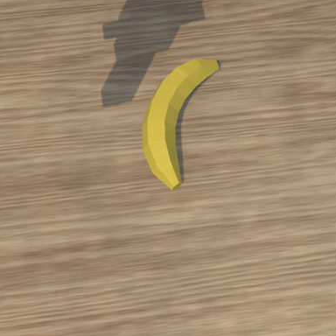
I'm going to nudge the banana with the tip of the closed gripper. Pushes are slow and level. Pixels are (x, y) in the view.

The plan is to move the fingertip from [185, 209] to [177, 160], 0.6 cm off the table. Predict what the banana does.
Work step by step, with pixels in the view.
In the view, it goes mostly up.
The center of mass is at [171, 111].
The push's line passes through the center of mass.
Pushing up, through the center of mass, slides it with almost no turn.
Answer: It slides along with almost no turn.
